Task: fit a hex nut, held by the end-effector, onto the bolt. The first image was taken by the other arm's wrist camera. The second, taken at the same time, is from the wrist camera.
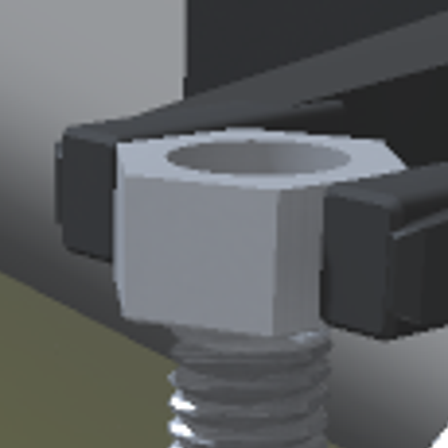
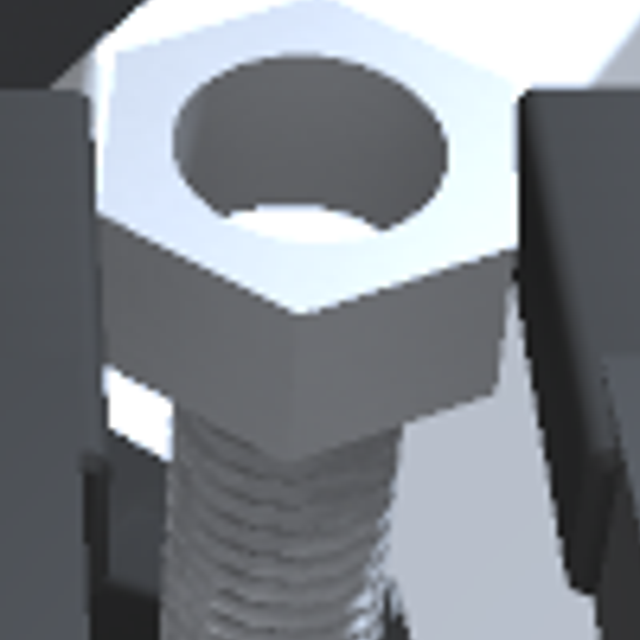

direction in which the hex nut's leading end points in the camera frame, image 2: [0.02, 0.76, 0.65]
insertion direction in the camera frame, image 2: [0.02, 0.76, 0.65]
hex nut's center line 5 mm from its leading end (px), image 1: (255, 216)
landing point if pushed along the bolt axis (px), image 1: (251, 320)
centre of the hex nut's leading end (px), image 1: (252, 299)
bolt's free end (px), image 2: (295, 321)
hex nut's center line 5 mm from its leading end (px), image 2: (304, 210)

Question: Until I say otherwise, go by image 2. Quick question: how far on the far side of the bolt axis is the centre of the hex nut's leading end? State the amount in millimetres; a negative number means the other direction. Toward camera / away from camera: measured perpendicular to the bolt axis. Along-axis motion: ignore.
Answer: 0.0

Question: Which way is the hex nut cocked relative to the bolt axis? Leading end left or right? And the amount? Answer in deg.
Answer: 0°
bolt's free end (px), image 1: (251, 320)
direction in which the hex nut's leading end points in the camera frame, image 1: [0.01, 0.91, 0.42]
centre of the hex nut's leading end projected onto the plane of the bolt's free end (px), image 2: (295, 321)
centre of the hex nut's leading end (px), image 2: (297, 298)
